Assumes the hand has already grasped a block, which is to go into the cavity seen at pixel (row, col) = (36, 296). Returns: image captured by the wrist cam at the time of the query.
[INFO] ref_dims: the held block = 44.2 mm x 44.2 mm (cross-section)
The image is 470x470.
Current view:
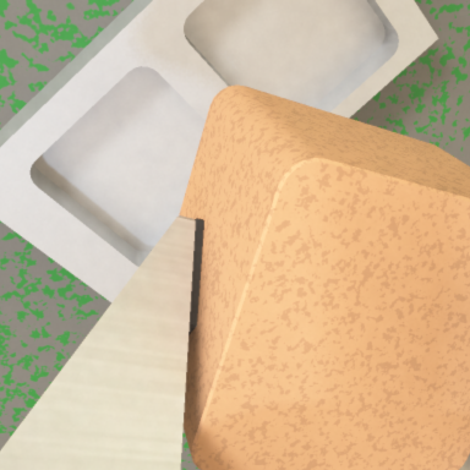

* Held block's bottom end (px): (303, 238)
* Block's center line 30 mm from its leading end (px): (369, 322)
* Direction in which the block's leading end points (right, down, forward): [-0.36, -0.46, 0.81]
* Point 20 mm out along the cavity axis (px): (314, 53)
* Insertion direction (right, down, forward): [-0.29, -0.50, 0.81]
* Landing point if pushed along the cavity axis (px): (225, 98)
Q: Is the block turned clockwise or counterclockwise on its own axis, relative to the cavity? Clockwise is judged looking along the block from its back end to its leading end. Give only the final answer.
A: Counterclockwise
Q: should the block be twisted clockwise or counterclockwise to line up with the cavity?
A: clockwise
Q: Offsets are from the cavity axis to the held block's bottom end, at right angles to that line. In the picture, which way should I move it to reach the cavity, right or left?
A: right
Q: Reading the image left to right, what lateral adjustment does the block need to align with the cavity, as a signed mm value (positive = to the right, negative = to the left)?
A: +20.8 mm
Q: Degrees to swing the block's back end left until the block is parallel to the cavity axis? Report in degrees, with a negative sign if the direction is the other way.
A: +4
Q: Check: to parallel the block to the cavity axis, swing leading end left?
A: No
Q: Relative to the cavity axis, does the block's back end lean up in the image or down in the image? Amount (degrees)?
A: Up, 2 degrees
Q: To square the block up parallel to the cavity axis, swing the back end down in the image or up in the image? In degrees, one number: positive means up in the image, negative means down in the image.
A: -2
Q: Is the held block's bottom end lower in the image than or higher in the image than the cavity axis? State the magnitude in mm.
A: Lower, 15.2 mm
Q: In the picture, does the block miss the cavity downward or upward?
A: It misses downward in the picture.
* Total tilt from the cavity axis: 5 degrees
